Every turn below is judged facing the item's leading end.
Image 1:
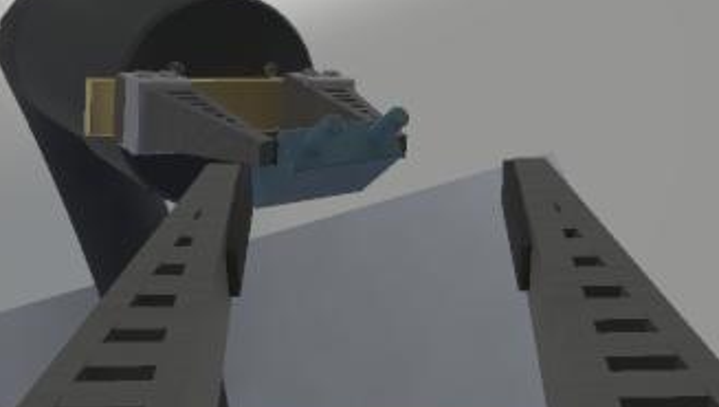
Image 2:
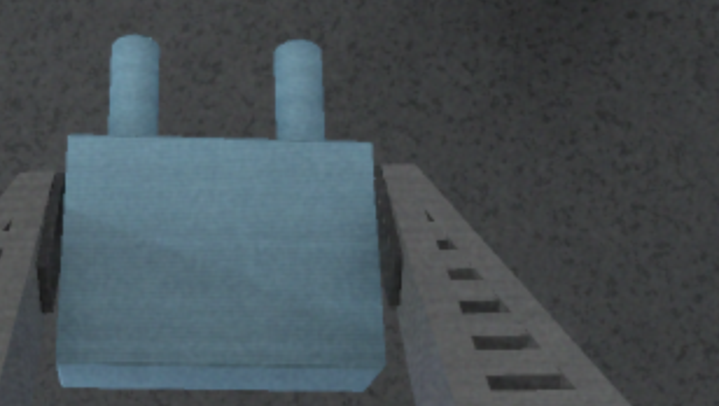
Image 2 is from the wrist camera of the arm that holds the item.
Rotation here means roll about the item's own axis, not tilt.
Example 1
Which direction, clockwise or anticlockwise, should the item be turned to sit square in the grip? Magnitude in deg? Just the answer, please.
5 degrees clockwise

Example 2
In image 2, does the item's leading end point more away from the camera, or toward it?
away
